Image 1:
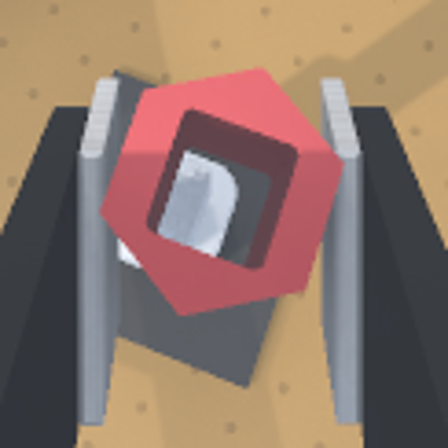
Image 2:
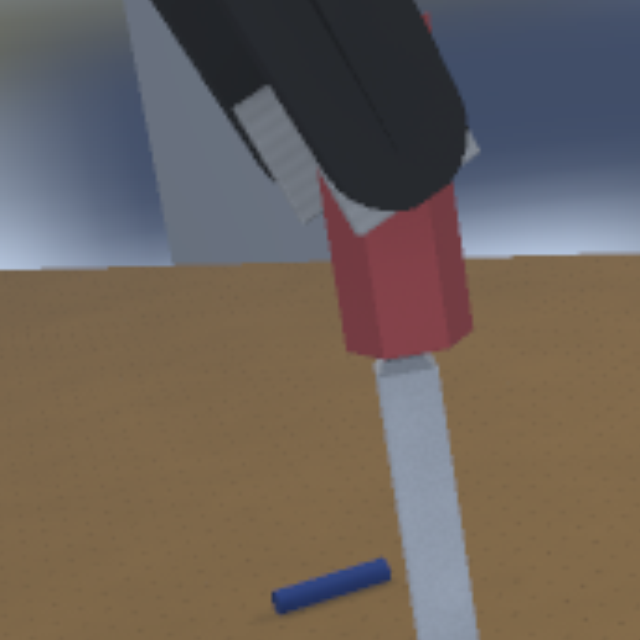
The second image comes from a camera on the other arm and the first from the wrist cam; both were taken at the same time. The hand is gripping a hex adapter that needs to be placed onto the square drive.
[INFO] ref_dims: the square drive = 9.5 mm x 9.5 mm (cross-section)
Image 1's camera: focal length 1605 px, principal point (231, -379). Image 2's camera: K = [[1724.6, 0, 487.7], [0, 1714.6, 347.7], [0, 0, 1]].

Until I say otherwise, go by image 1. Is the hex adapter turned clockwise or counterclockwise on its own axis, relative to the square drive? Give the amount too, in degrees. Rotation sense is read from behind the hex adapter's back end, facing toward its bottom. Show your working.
Across its bottom, its midline runs from (140, 178) to (290, 234)
Matched to the square drive, that would run from (140, 176) to (289, 236)
So it's rolled about 1° counterclockwise
=> Counterclockwise, 1 deg
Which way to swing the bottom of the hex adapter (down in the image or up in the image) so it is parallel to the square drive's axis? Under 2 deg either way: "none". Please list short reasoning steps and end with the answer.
Bottom at (214, 206)
30 mm back along its center line: (219, 196)
If it were straight, that would be at (216, 195)
The difference has a component of 1.2 px down in the image
At about 11.74 px/mm, that's 1.2 / 11.74 = 0.1 mm
Its back end leans asin(0.1 / 30) = 0° that way
=> none
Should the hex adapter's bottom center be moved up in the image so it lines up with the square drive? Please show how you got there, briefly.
Bottom at (214, 206), square drive at (158, 195)
Gap along the axis ≈ 3.4 mm
Pushed straight on, it lands at (214, 207)
Its miss has a component of 12.5 px down in the image
Scale that way ≈ 9.67 px/mm
Offset = 12.5 / 9.67 = 1.3 mm
=> Yes
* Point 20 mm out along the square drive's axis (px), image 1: (152, 186)
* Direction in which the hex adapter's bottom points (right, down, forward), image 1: [-0.02, 0.37, 0.93]
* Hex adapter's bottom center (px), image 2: (410, 342)
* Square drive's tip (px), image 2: (403, 354)
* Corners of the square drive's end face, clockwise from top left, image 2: (377, 353), (425, 345), (430, 356), (381, 364)
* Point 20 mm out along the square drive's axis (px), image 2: (384, 231)
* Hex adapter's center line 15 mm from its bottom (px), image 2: (396, 247)
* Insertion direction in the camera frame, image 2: [0.13, 0.96, 0.25]
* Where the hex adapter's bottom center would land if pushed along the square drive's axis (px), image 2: (413, 363)
